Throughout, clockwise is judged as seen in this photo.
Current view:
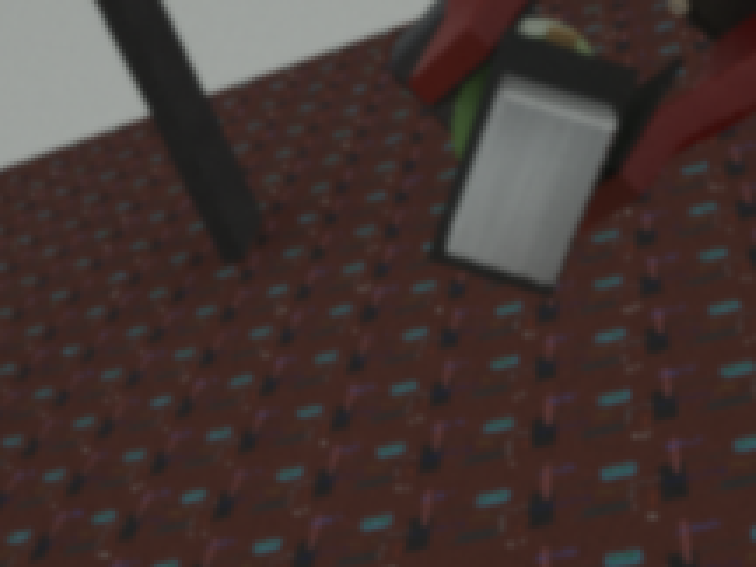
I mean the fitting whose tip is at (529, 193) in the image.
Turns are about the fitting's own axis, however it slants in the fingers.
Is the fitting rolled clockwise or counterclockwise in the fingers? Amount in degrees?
counterclockwise, 26°
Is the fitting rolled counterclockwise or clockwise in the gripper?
counterclockwise
